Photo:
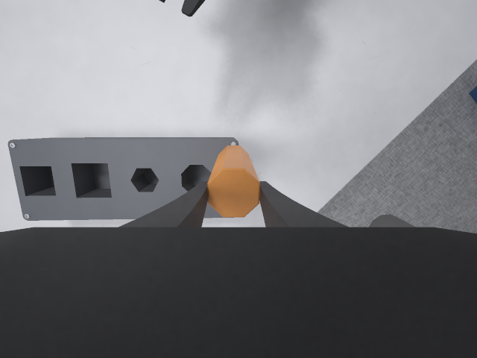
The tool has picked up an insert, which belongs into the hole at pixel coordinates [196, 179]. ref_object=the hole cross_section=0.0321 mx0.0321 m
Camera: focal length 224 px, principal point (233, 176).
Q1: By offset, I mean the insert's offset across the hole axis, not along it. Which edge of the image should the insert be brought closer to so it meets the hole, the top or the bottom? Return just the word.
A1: bottom

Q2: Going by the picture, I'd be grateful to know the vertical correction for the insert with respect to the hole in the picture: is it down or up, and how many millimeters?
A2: Down, 21.2 mm

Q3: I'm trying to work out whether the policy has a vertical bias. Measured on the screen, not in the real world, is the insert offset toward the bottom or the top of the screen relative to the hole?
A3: Top

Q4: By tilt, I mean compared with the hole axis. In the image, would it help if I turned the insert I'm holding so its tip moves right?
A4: No

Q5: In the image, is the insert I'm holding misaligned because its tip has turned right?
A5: Yes

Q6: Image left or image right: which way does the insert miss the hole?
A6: Image right

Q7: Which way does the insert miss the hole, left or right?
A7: right

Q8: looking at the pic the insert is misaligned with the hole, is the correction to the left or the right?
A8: to the left

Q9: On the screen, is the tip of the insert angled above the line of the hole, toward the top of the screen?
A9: Yes
